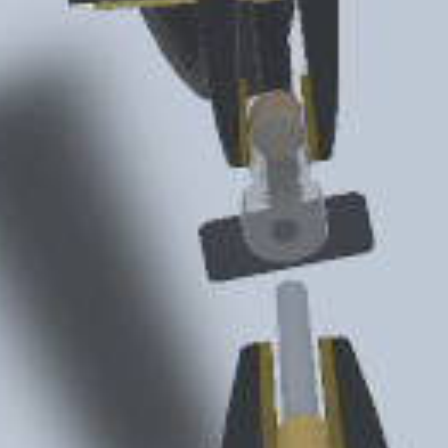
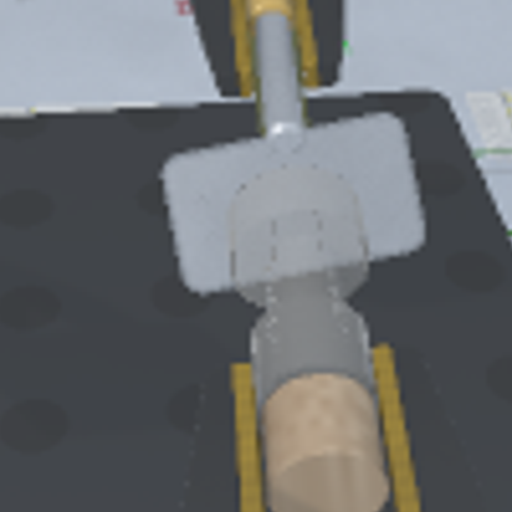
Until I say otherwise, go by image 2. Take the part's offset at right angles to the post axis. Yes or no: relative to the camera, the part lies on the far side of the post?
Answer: No

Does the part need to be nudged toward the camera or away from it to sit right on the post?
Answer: Away from it
